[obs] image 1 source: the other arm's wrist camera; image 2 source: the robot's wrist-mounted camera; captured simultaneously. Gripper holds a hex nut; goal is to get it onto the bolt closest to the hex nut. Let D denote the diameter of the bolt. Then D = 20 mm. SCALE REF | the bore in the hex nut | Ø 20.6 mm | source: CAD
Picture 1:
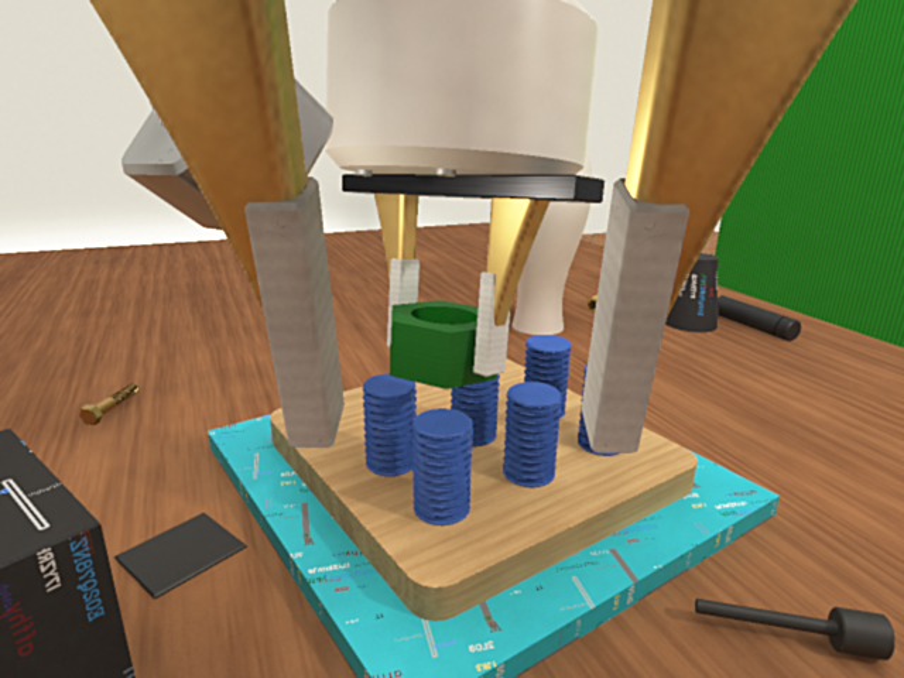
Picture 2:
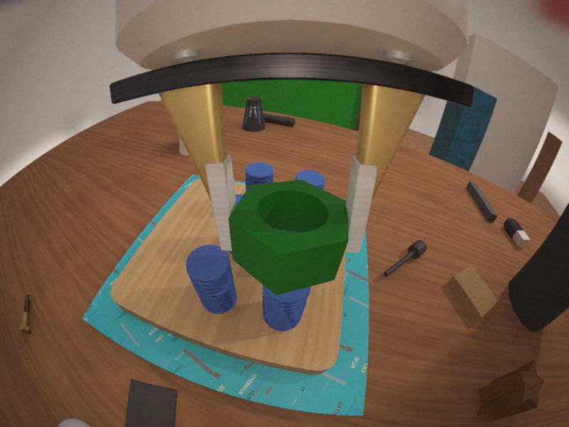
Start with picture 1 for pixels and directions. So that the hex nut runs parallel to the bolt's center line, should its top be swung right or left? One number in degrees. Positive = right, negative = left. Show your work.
Bottom at [441, 367]
10 mm back along its center line: [443, 336]
If it were straight, that would be at [441, 337]
The difference has a component of 1.8 px right
At about 3.26 px/mm, that's 1.8 / 3.26 = 0.6 mm
Its top leans asin(0.6 / 10) = 3° that way, so its bottom points left
=> -3
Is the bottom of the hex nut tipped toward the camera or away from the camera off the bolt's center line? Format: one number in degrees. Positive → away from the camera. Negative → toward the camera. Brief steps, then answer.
Bottom at [441, 367]
10 mm back along its center line: [443, 336]
If it were straight, that would be at [441, 337]
The difference has a component of 0.7 px away from the camera
At about 1.14 px/mm, that's 0.7 / 1.14 = 0.6 mm
Its top leans asin(0.6 / 10) = 3° that way, so its bottom points toward the camera
=> -3
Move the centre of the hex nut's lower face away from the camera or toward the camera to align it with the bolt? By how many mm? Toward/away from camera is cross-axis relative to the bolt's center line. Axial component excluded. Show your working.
Picture 1: bottom at [441, 367], bolt at [442, 421]
Picture 2: bottom at [288, 250], bolt at [287, 280]
Let g be the gap along the axis, d the offset away from picture 1's camera, and s the offset to the right in picture 1
s ≈ -0.8 mm
In picture 1 it looks 16.7 mm out along the axis: 0.88 g + 0.47 d = 16.7
In picture 2 it looks -1.2 mm across the axis (right is positive): -0.78 d + 0.62 s = -1.2
Solving: g = 18.5 mm, d = 0.9 mm
=> toward, 0.9 mm
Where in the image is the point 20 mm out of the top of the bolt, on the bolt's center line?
[443, 363]
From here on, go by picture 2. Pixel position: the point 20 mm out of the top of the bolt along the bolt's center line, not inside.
[292, 247]
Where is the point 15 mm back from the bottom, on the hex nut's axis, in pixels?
[292, 214]
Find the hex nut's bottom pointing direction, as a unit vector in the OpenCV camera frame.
[-0.07, 0.80, 0.59]
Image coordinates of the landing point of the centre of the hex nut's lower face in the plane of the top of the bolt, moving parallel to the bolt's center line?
[284, 280]
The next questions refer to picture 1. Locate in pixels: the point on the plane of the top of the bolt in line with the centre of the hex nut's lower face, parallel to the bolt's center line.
[440, 419]
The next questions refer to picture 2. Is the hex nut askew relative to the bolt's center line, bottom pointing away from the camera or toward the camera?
toward
